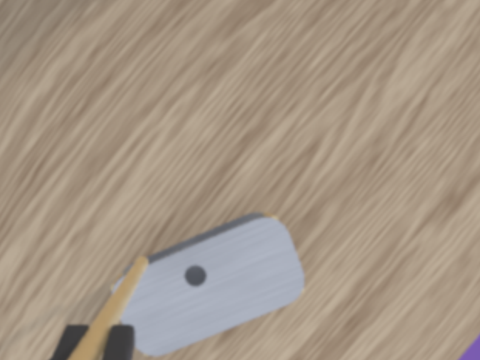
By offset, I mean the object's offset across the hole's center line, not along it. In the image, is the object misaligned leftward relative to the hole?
Yes
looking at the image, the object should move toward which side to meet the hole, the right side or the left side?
the right side
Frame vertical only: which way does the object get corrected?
Toward the bottom
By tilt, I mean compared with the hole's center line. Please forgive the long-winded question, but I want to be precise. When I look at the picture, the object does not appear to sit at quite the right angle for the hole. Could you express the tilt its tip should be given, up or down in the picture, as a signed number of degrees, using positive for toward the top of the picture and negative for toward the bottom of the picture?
+3°
